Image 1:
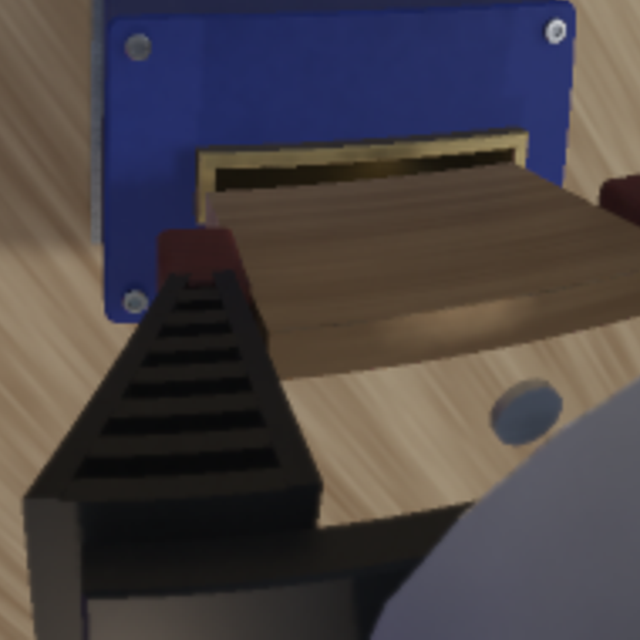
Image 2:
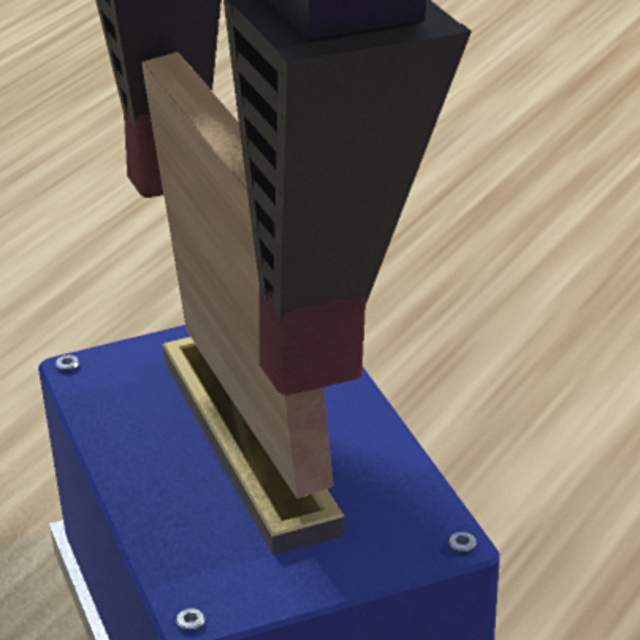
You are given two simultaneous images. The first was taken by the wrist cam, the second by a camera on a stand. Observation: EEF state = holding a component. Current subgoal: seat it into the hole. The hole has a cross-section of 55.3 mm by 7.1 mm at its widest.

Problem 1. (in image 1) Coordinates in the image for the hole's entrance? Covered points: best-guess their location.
(371,180)
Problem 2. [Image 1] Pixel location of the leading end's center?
(366,197)
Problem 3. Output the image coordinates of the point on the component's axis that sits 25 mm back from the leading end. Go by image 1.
(415,244)
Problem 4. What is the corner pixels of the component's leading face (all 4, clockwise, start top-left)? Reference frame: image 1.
(205,192), (512,161), (510,196), (205,228)
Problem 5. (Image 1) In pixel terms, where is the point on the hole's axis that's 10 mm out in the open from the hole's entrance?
(388,199)
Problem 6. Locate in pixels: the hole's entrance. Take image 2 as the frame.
(246,422)
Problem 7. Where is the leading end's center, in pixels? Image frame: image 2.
(254,403)
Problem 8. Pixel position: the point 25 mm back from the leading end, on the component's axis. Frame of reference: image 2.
(238,286)
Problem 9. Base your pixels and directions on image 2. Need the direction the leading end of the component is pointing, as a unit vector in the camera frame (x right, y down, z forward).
[0.12, 0.75, 0.65]
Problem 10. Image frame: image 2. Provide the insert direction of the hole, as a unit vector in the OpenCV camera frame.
[0.06, 0.77, 0.64]
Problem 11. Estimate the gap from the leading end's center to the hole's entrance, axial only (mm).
5.7
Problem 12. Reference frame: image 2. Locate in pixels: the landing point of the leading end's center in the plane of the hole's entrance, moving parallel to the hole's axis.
(256,429)
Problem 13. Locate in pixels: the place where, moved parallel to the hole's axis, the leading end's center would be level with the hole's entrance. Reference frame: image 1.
(356,187)
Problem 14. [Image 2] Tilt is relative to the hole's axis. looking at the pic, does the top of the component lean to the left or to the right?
left
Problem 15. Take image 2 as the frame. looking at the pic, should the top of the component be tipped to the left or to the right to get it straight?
right
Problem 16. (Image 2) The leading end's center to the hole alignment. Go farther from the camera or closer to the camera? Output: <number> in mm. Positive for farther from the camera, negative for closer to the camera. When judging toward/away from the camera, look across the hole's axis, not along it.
2.2
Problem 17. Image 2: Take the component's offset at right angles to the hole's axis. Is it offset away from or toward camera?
Toward
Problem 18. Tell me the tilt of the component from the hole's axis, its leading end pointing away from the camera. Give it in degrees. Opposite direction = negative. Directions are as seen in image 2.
1
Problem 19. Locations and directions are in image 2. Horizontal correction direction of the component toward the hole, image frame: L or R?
L
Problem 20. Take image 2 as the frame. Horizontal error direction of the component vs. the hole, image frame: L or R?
R
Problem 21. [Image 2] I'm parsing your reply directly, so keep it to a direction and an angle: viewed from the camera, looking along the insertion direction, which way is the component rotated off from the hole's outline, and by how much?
counterclockwise 2°
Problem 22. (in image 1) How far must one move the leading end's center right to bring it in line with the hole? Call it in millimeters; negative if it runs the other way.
2.6
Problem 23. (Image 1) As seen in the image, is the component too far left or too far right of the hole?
Too far left
